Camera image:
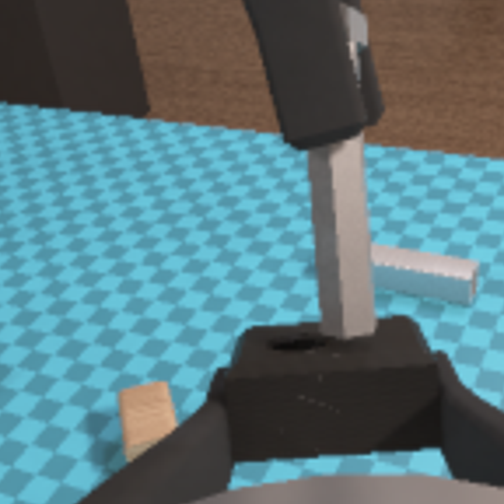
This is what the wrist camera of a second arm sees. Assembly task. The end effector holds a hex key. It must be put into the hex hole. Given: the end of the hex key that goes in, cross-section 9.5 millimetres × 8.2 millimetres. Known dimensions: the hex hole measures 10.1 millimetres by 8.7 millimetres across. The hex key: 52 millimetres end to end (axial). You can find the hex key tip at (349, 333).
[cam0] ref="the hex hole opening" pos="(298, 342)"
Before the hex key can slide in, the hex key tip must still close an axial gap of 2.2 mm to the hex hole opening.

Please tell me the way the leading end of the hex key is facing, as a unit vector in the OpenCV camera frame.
[0.09, 0.98, 0.17]
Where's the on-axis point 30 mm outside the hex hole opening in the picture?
(282, 161)
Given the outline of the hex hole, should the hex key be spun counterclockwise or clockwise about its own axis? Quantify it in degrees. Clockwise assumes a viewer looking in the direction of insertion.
Hard to tell from this view: probably between 2 deg counterclockwise and 30 deg counterclockwise. I'd look again from closer, or from another side.
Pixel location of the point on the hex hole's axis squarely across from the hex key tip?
(297, 329)
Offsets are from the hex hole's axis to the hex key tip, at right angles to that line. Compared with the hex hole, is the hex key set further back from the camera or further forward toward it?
Further forward
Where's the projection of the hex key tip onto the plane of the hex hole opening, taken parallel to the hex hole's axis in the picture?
(350, 346)
